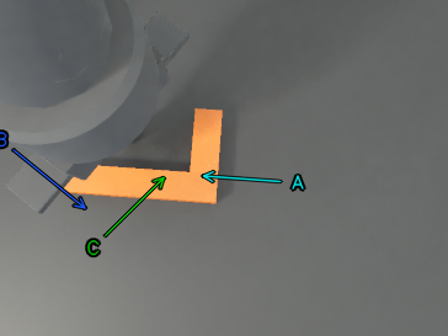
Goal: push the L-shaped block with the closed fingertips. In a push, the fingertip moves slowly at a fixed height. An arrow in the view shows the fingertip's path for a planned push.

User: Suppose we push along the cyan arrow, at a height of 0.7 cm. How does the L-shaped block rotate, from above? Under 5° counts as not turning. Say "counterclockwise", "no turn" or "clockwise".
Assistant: no turn
